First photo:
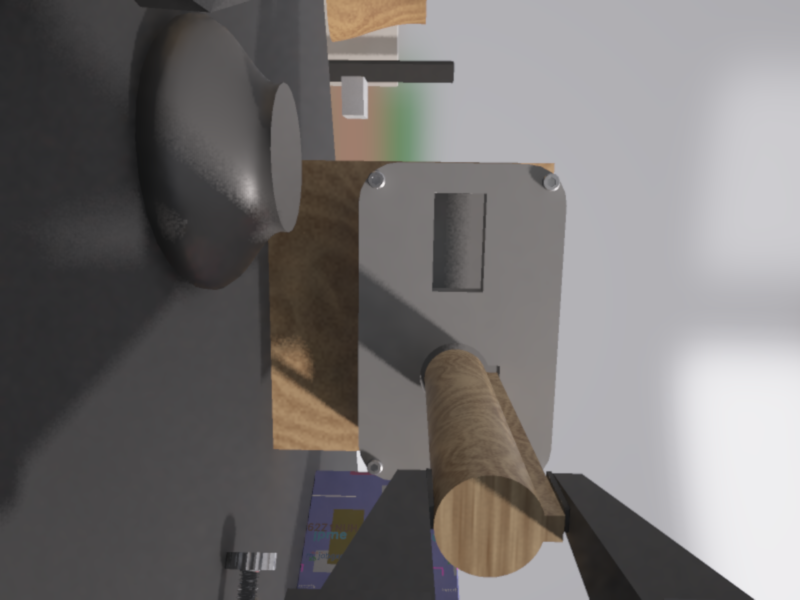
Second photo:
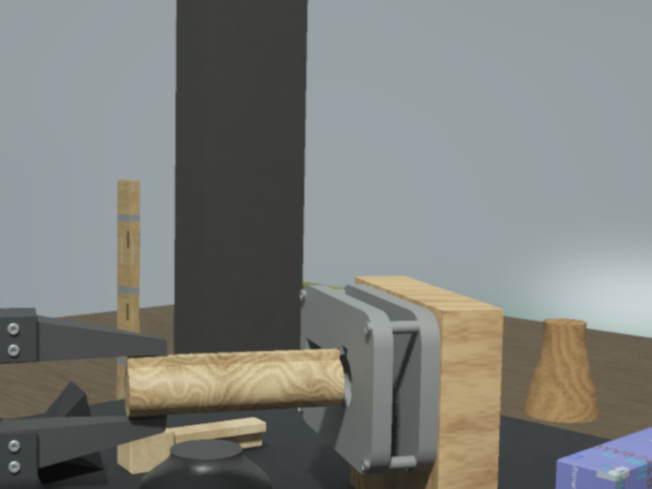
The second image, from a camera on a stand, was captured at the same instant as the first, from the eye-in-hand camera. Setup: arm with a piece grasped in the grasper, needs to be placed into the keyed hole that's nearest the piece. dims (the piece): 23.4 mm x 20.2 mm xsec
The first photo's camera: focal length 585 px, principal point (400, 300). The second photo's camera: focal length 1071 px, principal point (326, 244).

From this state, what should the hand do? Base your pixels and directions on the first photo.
It's lined up and straight, so push it straight in.
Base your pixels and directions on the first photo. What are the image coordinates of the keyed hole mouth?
(454, 376)
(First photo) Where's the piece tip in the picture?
(455, 379)
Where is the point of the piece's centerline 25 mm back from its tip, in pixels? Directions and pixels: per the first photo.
(461, 406)
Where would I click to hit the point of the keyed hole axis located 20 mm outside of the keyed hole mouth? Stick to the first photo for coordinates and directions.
(459, 397)
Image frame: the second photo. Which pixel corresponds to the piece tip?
(337, 381)
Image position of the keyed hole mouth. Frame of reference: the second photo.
(343, 381)
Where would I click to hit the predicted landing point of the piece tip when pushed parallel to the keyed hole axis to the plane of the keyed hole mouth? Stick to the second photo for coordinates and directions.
(343, 381)
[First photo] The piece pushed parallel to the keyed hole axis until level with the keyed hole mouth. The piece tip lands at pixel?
(454, 376)
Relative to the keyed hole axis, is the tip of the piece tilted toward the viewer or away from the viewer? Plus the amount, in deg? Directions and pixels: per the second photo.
0°
